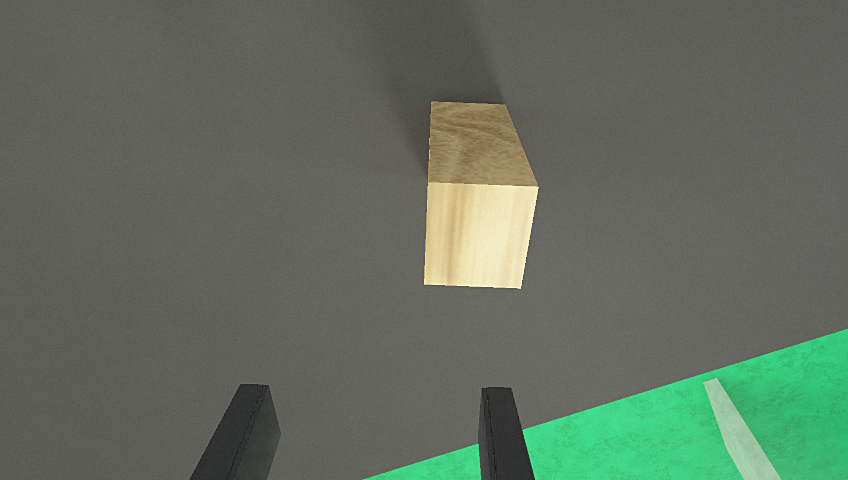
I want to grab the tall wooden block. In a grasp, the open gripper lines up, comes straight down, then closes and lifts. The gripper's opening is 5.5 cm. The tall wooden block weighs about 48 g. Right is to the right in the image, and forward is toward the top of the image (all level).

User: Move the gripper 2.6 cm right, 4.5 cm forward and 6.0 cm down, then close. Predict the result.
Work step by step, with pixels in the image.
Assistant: Open fingertips: (385, 167) and (555, 167)
Their height above the table: 5.1 cm
Way in: clear.
The fingers overlap it by 2.6 cm from their tips.
Width at the pads: 3.0 cm
Once gripped, the pads press on it head-on.
Weight: about 48 g
Center of mass: (470, 182), 1.2 cm horizontally from the middle of where it's gripped
The pads can hold that.
Answer: It's held firmly, and lifts cleanly.
